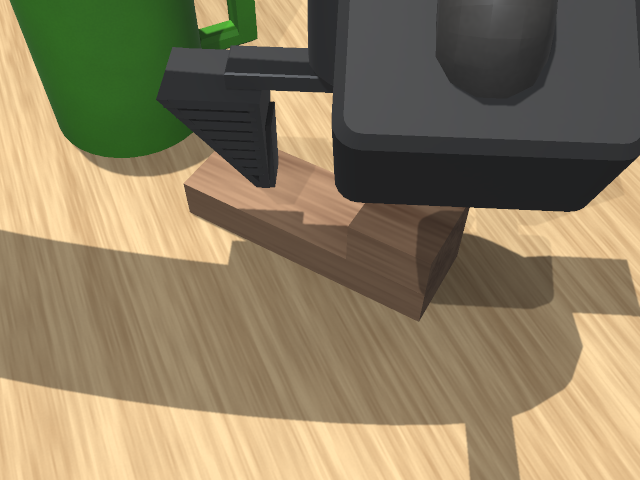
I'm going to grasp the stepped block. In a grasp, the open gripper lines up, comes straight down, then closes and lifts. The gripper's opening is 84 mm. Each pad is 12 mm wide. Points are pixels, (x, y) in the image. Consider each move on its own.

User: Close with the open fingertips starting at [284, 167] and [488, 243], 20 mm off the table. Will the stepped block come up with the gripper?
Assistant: Yes.

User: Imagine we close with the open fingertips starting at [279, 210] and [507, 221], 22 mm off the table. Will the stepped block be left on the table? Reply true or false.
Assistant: false

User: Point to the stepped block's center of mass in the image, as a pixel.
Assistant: [339, 221]
